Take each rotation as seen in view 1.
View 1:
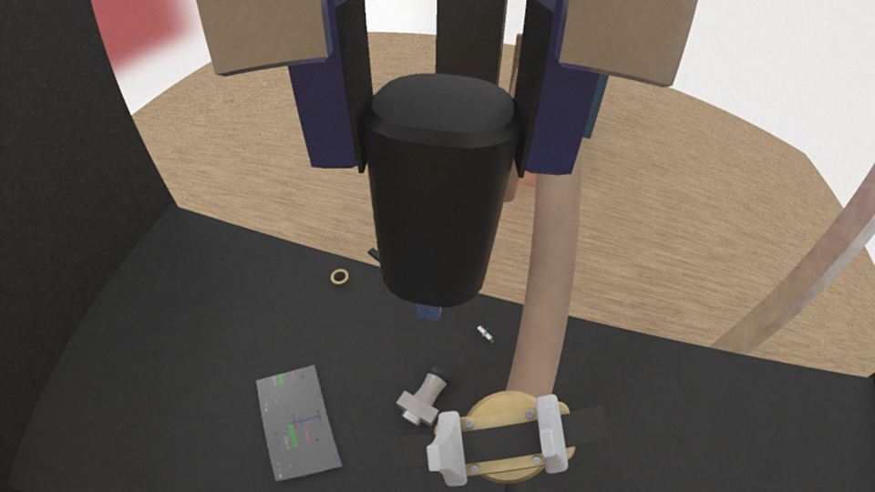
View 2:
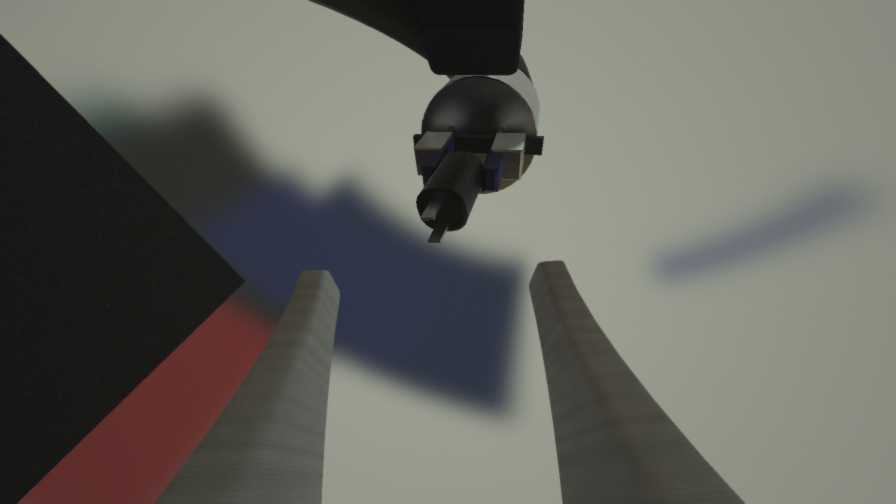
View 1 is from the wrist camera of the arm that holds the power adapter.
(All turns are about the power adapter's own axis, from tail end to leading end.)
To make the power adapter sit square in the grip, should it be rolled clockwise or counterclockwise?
counterclockwise
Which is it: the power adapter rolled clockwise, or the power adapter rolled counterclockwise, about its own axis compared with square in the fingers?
clockwise
